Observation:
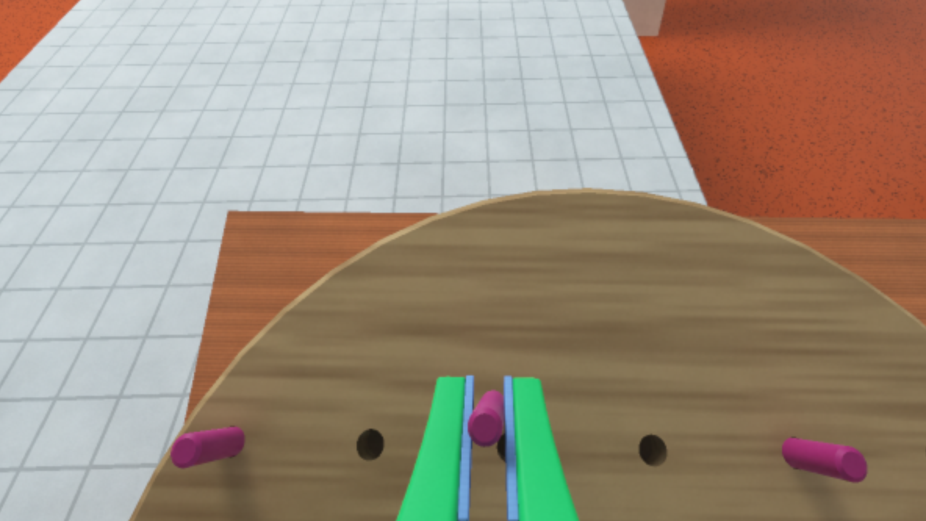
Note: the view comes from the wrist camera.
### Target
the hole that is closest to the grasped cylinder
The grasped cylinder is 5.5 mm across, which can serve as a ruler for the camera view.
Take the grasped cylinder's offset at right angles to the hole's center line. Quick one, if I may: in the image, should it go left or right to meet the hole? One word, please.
right

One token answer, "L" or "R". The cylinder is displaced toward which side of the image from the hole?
L

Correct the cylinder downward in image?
Yes

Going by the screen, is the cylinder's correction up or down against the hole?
The correction is down on the screen.

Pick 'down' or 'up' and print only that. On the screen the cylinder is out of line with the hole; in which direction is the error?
up

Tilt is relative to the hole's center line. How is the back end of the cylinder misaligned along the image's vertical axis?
Tilted down

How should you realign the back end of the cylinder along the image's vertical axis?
Tilt it up

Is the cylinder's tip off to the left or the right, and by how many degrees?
The right, 3°

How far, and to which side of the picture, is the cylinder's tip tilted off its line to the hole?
3° to the right

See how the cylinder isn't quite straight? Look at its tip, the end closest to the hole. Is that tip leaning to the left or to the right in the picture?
Right
